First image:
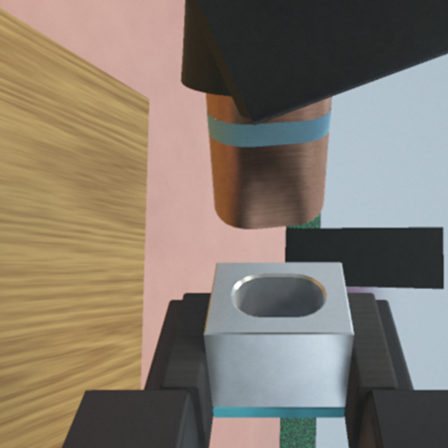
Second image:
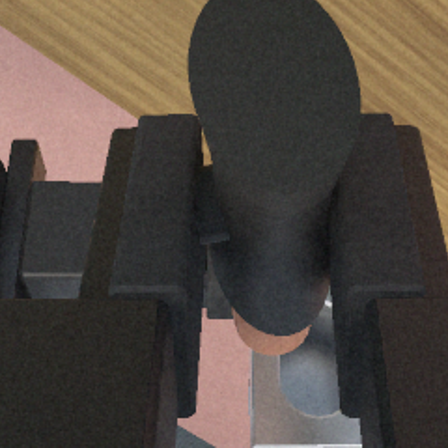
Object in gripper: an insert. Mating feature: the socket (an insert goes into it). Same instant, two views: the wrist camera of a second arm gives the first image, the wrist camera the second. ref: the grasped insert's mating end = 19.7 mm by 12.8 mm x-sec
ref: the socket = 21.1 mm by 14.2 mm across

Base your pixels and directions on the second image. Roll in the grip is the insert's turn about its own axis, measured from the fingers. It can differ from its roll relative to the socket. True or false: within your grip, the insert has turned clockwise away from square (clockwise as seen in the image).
False
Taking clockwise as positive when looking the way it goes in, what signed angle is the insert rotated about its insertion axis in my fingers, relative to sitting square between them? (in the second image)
-12°
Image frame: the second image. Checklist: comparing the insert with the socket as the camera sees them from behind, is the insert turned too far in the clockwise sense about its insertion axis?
No
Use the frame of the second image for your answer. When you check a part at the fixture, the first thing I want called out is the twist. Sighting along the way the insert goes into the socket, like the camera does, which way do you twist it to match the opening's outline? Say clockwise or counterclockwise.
clockwise
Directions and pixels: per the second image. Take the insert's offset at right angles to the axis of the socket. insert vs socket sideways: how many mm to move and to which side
10.4 mm, right
